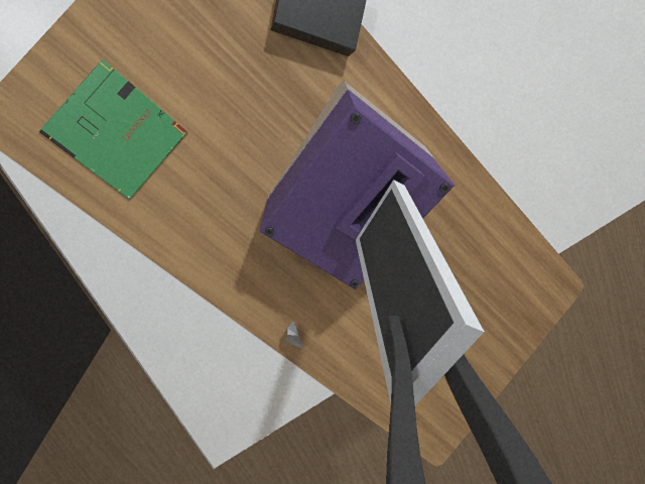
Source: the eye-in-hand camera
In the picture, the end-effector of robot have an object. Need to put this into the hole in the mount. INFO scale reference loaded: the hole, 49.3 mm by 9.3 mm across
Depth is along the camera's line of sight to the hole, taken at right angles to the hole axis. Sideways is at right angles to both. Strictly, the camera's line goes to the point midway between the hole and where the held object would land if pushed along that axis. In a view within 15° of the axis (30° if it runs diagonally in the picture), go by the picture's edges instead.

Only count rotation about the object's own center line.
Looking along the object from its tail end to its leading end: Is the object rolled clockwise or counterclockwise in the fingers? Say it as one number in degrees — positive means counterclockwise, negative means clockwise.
-27
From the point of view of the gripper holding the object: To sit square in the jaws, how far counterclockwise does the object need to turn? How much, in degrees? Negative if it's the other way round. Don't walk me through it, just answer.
27
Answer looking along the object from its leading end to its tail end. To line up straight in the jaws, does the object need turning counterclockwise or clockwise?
clockwise
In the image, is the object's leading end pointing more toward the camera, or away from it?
away
